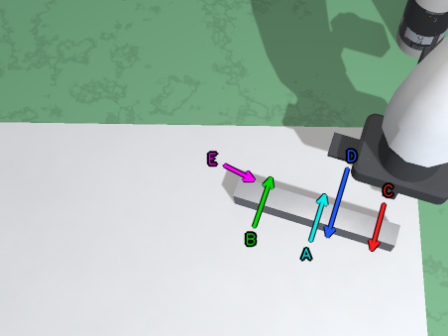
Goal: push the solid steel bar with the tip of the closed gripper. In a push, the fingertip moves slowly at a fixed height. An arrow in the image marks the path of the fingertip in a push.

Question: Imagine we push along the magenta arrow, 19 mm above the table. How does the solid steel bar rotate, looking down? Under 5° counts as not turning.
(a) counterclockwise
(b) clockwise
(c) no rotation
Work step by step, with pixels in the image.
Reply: The push goes from (225, 165) to (253, 179).
In the image, it goes mostly right.
The center of mass is at (315, 214).
The push's line passes through the center of mass.
Pushing right, through the center of mass, slides it with almost no turn.
Answer: c
